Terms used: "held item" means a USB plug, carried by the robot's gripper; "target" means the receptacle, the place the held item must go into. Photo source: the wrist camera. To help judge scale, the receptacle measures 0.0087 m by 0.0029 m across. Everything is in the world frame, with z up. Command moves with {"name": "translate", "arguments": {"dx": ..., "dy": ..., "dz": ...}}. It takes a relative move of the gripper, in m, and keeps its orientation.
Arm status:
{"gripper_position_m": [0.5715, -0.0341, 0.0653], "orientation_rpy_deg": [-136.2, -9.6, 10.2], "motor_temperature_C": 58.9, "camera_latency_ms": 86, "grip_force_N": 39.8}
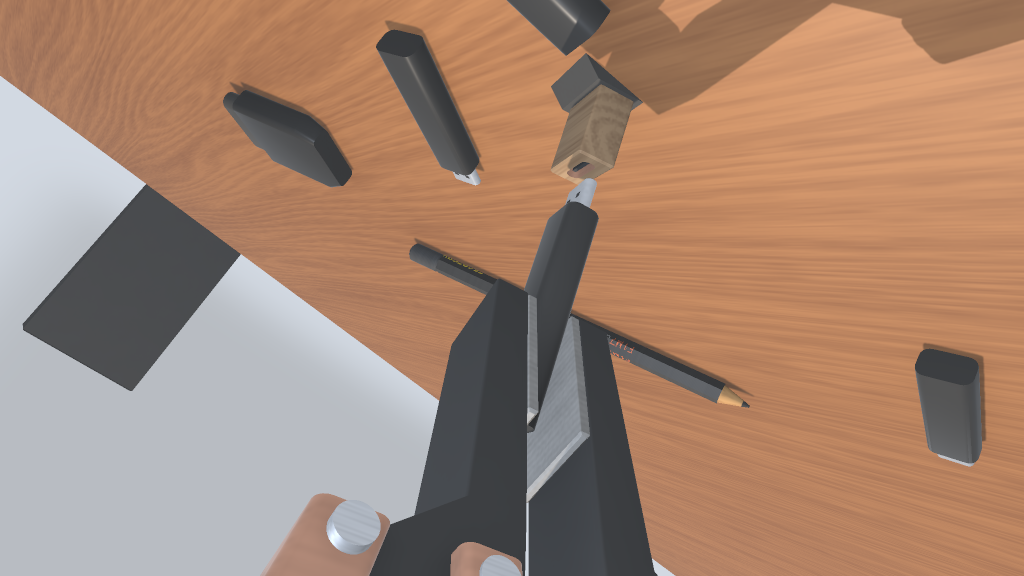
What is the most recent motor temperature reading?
58.9 C
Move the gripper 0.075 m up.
{"name": "translate", "arguments": {"dx": 0.0000, "dy": 0.0000, "dz": 0.0750}}
